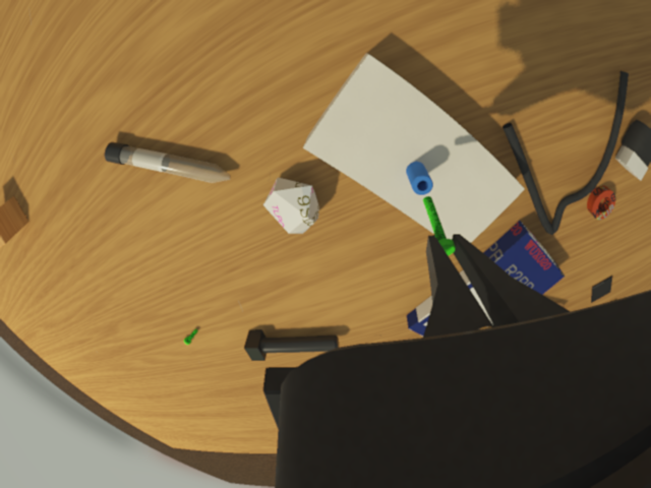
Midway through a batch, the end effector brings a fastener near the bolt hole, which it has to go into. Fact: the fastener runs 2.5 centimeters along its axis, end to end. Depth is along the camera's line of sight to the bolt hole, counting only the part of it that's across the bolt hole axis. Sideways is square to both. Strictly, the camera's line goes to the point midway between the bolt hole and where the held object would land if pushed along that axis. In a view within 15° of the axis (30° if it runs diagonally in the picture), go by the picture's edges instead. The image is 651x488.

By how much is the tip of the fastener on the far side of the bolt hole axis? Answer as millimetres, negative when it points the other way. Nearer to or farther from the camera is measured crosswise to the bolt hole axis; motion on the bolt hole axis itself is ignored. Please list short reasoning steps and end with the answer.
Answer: Tip at (427, 199), bolt hole at (422, 185)
Gap along the axis ≈ 12.4 mm
Pushed straight in, it lands at (421, 185)
Its miss has a component of 0.9 px towards the camera
Scale that way ≈ 2.05 px/mm
Offset = 0.9 / 2.05 = 0.4 mm
=> -0.4
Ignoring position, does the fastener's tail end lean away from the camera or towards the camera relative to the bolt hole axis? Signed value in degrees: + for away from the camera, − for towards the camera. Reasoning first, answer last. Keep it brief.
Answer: If it were straight, the fastener would be seen about 31° from end-on
It's seen about 50° from end-on
Its tail end leans 50 - 31 = 19° away from the camera, so its tip points towards the camera
=> +19
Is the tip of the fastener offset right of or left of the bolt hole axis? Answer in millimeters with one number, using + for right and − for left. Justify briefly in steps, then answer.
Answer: Tip at (427, 199), bolt hole at (422, 185)
Gap along the axis ≈ 12.4 mm
Pushed straight in, it lands at (421, 185)
Its miss has a component of 1.2 px left
Scale that way ≈ 2.29 px/mm
Offset = 1.2 / 2.29 = 0.5 mm
=> -0.5
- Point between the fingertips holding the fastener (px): (442, 241)
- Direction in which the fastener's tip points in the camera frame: [-0.06, -0.81, 0.59]
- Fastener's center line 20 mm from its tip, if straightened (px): (438, 226)
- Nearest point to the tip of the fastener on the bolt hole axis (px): (428, 199)
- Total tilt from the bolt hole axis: 19°
